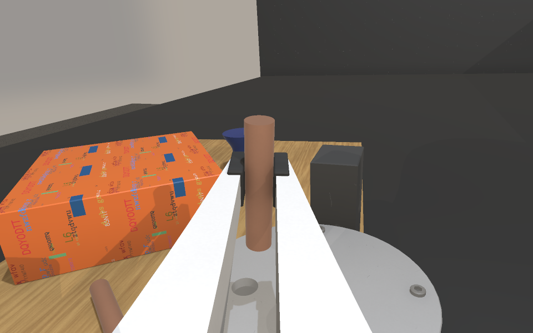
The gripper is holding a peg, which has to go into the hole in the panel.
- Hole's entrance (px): (244, 286)
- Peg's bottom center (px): (258, 243)
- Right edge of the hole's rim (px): (258, 285)
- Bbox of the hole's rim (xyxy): [231, 277, 258, 295]
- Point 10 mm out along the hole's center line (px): (243, 267)

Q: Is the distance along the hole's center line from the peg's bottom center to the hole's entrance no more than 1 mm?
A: No
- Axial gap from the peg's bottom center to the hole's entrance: 25.8 mm
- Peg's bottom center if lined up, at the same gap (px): (240, 235)
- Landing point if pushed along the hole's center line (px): (262, 295)

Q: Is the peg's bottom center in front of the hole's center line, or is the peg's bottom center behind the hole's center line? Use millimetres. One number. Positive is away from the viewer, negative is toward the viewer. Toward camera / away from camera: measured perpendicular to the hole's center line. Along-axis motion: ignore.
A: -6.8

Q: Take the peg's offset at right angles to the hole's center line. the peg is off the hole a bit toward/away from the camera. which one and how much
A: toward, 6.8 mm

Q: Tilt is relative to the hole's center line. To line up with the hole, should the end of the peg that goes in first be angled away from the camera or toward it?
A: toward

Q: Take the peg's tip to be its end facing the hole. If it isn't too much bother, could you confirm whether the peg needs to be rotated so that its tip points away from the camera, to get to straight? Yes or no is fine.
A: No

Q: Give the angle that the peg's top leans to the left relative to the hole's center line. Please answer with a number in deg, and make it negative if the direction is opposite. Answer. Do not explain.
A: -3

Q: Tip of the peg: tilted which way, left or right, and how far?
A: 3° to the left
